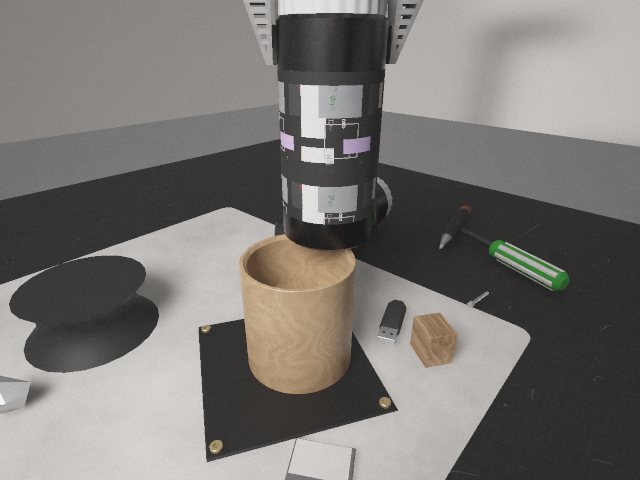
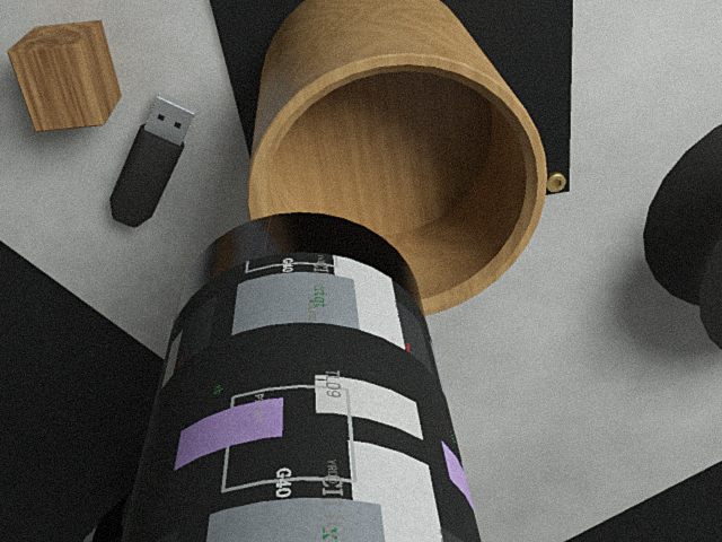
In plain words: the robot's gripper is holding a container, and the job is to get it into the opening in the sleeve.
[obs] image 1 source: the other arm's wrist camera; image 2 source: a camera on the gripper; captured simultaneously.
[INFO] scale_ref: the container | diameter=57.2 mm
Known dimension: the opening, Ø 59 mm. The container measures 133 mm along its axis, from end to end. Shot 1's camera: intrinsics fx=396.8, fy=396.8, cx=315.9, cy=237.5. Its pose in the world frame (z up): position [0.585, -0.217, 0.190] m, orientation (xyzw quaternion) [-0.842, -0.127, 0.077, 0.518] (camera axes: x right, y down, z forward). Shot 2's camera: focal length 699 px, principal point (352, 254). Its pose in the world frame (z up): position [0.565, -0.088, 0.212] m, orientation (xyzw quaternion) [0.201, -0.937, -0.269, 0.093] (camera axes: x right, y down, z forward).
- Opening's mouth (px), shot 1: (297, 258)
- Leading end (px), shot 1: (328, 231)
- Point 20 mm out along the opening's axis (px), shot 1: (296, 227)
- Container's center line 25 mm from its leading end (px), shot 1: (329, 194)
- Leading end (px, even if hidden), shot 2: (301, 312)
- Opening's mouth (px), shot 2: (398, 203)
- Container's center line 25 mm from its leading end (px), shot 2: (302, 384)
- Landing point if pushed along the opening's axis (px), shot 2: (301, 305)
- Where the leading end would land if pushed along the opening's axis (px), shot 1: (328, 235)
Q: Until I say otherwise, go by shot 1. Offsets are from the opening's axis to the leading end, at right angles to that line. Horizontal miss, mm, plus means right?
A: 19 mm
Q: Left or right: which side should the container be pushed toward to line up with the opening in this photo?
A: left
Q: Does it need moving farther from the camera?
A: No.
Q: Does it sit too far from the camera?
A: Yes.
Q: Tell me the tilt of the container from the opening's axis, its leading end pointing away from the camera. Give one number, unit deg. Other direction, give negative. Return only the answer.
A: 0
